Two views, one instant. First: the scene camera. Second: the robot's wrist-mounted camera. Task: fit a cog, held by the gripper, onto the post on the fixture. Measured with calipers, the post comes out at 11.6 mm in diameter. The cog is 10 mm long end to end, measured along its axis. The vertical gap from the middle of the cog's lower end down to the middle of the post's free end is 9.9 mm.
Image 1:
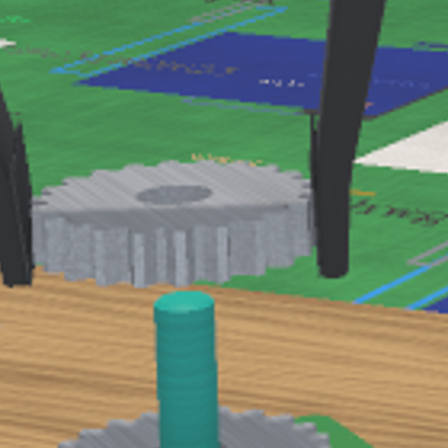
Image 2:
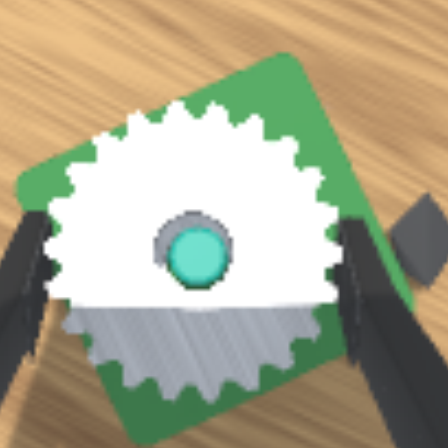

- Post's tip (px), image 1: (183, 298)
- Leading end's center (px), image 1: (176, 247)
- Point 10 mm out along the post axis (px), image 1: (181, 247)
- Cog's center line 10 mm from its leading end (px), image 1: (174, 196)
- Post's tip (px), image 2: (198, 255)
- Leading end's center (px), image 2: (193, 253)
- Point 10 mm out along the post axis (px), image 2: (198, 253)
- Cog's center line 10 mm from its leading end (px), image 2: (193, 251)
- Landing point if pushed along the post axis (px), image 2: (193, 255)
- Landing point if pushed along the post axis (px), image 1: (178, 298)
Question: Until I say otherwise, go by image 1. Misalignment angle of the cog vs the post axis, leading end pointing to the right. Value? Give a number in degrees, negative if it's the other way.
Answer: 0
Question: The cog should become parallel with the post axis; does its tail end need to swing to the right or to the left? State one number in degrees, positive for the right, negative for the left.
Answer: 0
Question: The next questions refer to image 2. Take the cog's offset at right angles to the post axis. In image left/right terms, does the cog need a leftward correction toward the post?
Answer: No
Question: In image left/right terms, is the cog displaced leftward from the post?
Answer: Yes
